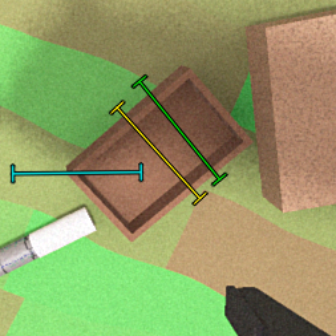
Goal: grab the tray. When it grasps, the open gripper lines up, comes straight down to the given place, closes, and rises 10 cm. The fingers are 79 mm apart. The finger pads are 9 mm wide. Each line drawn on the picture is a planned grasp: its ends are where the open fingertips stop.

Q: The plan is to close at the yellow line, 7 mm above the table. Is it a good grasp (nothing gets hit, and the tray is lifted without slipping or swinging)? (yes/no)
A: yes
